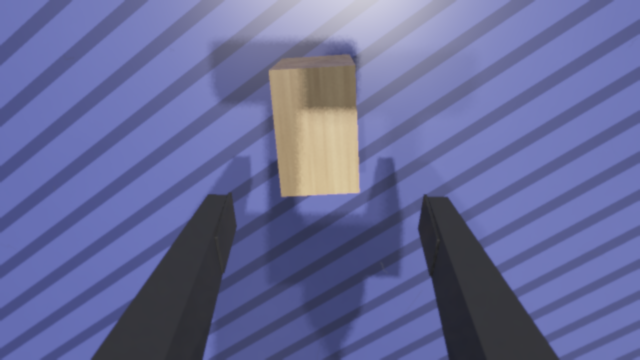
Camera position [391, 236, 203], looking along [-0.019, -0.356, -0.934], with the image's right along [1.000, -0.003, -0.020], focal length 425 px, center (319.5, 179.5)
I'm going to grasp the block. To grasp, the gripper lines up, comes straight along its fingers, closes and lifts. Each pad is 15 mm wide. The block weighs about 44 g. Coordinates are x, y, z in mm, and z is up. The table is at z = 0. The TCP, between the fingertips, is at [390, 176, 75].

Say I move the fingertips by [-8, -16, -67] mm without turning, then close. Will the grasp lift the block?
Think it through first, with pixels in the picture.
Open fingertips: [248, 181] and [373, 183]
Their height above the table: 7 mm
Way in: clear.
Between the pads: nothing. They close 3 mm to the side of it.
Answer: No
